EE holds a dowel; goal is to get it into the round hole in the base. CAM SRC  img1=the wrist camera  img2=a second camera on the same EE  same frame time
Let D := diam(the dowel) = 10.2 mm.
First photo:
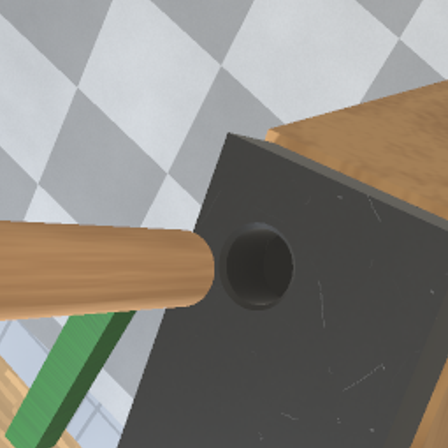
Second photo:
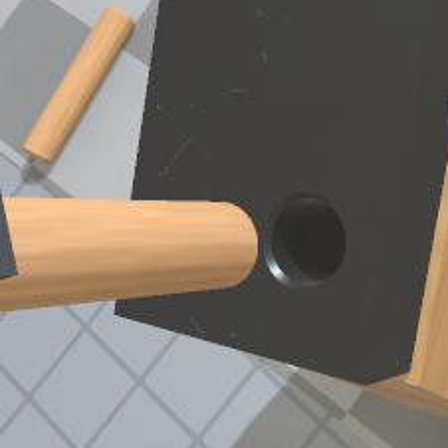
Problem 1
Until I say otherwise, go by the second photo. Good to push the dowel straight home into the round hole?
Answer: Yes. It's lined up and straight, so slide it straight in.

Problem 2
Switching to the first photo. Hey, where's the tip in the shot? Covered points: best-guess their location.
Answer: x=186, y=268

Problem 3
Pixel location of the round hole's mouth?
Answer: x=256, y=266

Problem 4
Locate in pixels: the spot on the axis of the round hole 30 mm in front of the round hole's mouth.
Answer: x=127, y=269

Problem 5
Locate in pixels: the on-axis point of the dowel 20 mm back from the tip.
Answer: x=82, y=269

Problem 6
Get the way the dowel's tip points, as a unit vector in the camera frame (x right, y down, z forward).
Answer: [0.36, -0.03, 0.93]

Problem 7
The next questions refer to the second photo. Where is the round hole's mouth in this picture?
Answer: x=304, y=242

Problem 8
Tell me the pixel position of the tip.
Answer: x=226, y=244

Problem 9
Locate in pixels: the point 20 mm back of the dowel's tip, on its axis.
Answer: x=109, y=249

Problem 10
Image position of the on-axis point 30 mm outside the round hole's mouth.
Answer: x=159, y=247

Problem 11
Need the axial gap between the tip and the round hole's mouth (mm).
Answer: 17.8 mm

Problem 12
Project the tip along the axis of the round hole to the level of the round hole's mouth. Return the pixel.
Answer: x=304, y=242

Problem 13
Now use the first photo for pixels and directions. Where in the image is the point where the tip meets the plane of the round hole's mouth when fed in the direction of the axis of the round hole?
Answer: x=256, y=266
